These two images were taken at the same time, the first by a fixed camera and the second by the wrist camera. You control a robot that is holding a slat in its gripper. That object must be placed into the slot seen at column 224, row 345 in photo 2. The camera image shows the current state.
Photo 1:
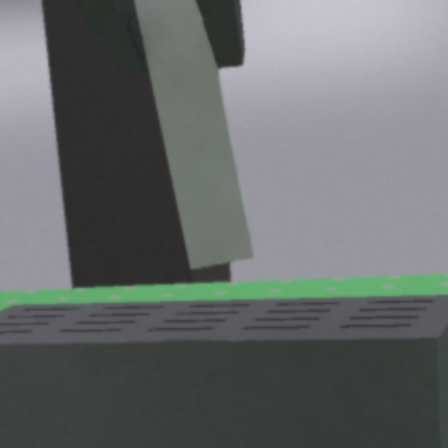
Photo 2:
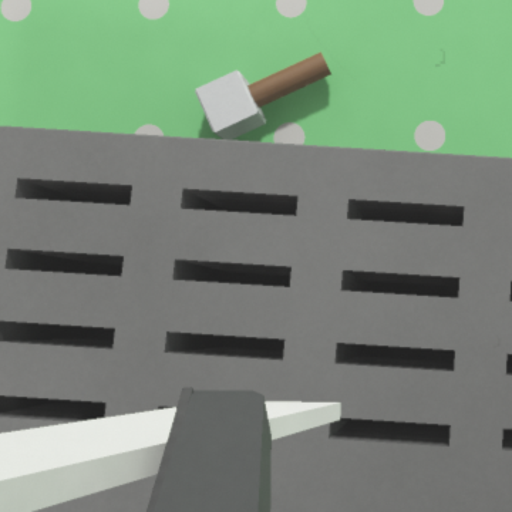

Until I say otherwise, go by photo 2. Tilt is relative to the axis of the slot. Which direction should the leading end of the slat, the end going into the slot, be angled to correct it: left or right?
left

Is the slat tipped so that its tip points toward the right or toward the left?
Its tip points toward the right.

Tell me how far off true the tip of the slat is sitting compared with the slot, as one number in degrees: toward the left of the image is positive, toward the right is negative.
-8°

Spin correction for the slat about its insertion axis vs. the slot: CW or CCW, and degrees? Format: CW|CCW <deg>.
CW 4

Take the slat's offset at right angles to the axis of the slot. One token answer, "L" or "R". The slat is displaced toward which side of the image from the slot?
R

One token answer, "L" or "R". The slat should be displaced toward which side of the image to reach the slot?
L

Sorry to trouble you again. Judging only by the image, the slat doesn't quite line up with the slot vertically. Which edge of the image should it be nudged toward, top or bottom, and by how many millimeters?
Top, 8.6 mm
